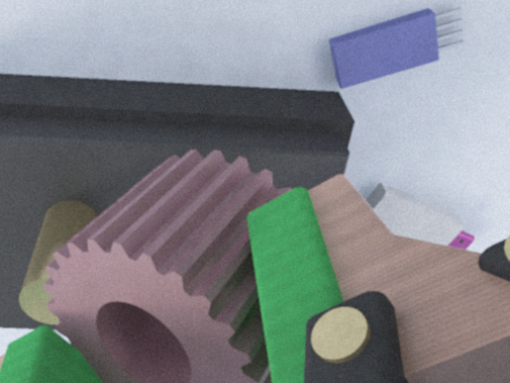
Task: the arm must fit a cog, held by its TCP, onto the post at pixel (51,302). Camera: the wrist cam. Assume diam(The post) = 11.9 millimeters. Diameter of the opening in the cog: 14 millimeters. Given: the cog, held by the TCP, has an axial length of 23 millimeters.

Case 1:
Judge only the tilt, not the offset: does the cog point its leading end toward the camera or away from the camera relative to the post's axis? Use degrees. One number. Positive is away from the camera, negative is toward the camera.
-4.7
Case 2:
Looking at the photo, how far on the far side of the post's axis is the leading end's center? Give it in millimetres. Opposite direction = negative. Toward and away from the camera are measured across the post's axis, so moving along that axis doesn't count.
-26.2
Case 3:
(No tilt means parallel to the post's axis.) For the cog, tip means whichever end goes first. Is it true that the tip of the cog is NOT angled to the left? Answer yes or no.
yes
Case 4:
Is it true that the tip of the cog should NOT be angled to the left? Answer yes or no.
no
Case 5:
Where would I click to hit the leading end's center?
(228,243)
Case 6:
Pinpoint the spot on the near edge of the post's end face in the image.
(51,279)
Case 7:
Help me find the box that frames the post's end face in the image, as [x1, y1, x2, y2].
[19, 279, 83, 324]
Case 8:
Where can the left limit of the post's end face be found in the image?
(19,299)
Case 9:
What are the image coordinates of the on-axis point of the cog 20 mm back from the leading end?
(153,333)
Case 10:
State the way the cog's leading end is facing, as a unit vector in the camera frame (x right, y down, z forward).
[0.52, -0.48, 0.70]
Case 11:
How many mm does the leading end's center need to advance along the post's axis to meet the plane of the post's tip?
9.5 mm
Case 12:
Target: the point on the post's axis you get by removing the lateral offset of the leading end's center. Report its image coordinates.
(41,343)
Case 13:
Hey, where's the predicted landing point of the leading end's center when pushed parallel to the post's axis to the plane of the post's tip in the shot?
(224,205)
